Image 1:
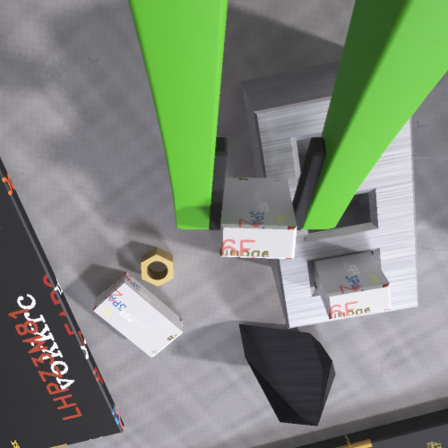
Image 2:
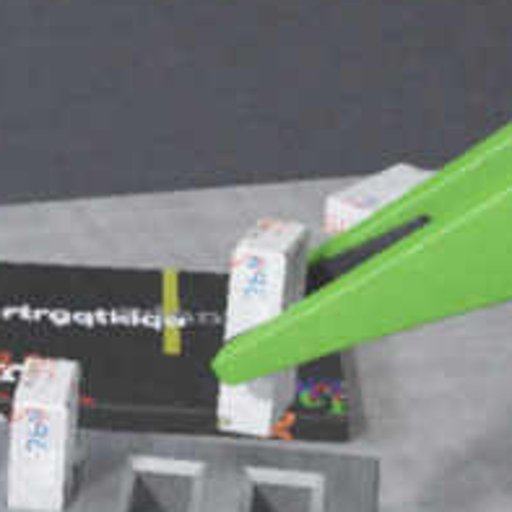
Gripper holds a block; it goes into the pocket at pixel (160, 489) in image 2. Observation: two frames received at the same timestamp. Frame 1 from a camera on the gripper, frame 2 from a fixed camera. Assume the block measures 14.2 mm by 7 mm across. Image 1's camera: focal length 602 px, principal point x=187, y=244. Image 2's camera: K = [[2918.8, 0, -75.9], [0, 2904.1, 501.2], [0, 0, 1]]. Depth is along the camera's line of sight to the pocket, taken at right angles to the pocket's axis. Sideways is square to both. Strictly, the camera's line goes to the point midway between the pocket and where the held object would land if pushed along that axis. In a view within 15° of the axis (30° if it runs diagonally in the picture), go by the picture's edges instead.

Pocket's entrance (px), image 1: x=339, y=215
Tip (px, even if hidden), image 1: x=254, y=191
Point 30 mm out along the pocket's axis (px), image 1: x=374, y=277
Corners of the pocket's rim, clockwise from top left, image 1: x=305, y=206, x=370, y=194, x=372, y=224, x=309, y=236
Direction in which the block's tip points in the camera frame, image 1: [0.07, -0.45, 0.89]
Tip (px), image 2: x=255, y=416
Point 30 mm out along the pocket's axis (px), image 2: x=177, y=280
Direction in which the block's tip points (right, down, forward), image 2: [-0.04, 0.91, 0.41]
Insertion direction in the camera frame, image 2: [-0.03, 0.88, 0.47]
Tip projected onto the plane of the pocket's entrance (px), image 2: x=253, y=434
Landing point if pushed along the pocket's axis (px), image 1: x=253, y=187
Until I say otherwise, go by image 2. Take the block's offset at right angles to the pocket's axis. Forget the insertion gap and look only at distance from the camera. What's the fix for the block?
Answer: Move it toward the camera.
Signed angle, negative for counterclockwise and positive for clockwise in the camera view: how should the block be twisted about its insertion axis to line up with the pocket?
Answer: -11.5°
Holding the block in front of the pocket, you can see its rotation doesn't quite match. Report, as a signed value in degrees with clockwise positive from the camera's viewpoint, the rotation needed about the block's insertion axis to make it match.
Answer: -11.5 degrees
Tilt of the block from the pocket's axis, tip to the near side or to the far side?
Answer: Near side
